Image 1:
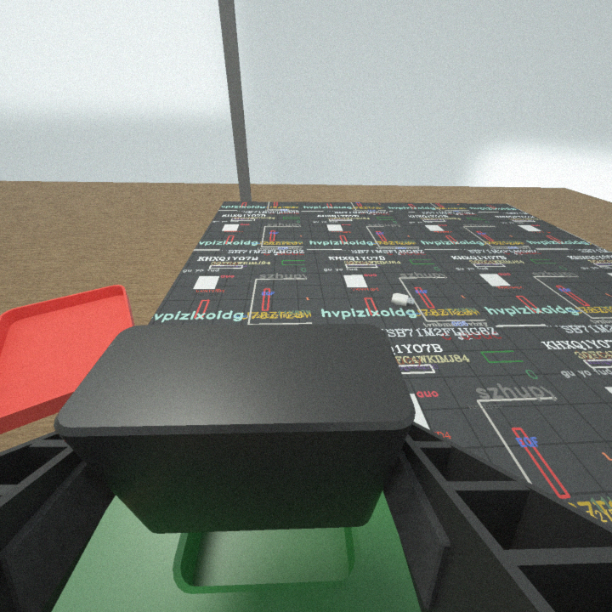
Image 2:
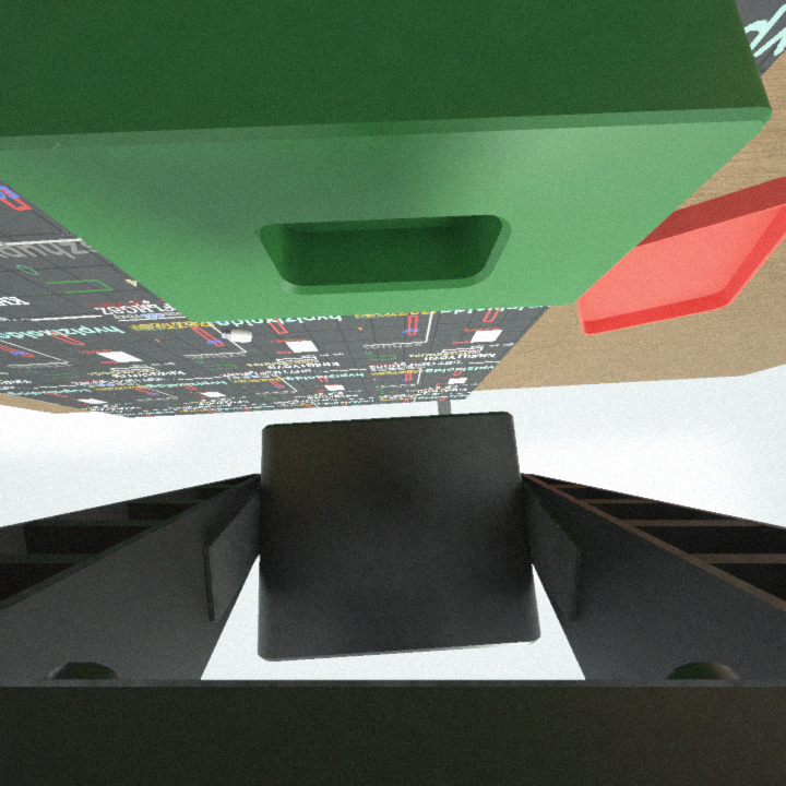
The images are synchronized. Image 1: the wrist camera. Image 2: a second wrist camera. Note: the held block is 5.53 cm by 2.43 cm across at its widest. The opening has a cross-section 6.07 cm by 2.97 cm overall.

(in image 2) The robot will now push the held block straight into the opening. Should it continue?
Yes. It's lined up and straight, so push it straight in.

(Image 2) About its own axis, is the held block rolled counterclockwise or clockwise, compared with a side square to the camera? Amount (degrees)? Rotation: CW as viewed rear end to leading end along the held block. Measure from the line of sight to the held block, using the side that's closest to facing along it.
0°
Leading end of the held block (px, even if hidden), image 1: x=264, y=476
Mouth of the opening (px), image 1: x=270, y=526
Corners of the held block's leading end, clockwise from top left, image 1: x=178, y=438, x=354, y=434, x=370, y=523, x=146, y=530
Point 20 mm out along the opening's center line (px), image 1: x=267, y=506
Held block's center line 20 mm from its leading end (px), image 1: x=258, y=437
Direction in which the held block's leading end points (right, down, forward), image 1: [-0.02, 0.81, 0.59]
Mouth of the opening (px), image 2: x=382, y=261
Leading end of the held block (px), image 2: x=388, y=424
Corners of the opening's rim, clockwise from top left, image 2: x=250, y=230, x=510, y=219, x=480, y=284, x=286, y=292
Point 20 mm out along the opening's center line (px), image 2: x=386, y=330
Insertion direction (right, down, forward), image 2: [-0.05, -0.98, 0.21]
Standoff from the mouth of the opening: 45 mm
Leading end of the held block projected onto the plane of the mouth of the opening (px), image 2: x=380, y=259
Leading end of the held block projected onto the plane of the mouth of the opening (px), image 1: x=272, y=530

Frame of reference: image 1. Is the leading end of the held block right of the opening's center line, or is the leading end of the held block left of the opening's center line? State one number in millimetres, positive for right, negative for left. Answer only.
0
